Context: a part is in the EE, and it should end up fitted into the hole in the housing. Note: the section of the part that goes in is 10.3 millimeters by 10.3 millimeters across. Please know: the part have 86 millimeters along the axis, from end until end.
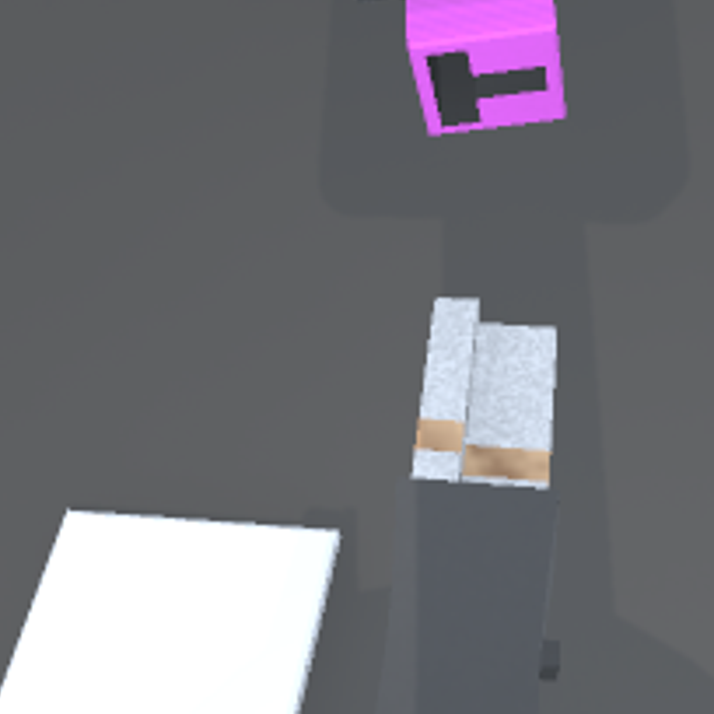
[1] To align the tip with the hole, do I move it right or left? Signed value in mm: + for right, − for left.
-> 1.2
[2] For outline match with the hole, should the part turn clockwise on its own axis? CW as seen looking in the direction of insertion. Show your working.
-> Across its tip, its midline runs from (440, 330) to (553, 338)
Matched to the hole, that would run from (441, 333) to (553, 334)
So it's rolled about 6° clockwise
=> no
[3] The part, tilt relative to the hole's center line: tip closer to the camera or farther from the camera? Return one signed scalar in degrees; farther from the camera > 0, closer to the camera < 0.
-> 5
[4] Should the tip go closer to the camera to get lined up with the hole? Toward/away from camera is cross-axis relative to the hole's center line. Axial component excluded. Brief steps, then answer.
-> Tip at (496, 334), hole at (489, 85)
Gap along the axis ≈ 23.8 mm
Pushed straight in, it lands at (480, 119)
Its miss has a component of 33.2 px farther from the camera
Scale that way ≈ 6.68 px/mm
Offset = 33.2 / 6.68 = 5.0 mm
=> yes
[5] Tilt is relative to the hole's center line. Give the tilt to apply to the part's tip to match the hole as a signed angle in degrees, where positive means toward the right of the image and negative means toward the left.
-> -8°
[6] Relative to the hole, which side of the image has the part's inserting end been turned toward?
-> Right
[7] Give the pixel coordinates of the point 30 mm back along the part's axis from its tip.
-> (465, 677)
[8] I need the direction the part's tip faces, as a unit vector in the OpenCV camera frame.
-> [0.12, -0.78, 0.62]
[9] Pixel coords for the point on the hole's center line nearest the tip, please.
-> (508, 304)
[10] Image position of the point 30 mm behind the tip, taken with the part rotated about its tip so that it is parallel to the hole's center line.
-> (524, 690)
